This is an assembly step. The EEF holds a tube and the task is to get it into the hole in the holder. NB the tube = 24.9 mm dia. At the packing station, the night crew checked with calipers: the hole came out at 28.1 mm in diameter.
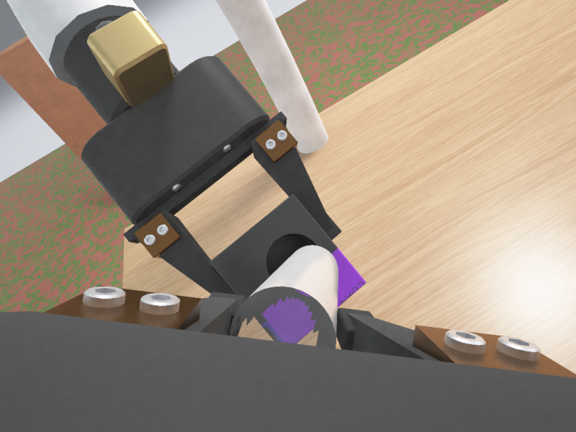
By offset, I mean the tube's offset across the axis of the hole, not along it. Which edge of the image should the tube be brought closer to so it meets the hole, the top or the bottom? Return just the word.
top
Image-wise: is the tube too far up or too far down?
Too far down
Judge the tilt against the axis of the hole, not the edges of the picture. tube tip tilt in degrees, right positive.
12
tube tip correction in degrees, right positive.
-12
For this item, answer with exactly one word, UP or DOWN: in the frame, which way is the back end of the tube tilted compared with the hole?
DOWN
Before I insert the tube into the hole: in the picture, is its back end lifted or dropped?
Dropped
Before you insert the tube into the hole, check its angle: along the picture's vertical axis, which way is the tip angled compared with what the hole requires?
Up
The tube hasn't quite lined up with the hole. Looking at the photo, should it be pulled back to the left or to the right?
It should be pulled back to the left.
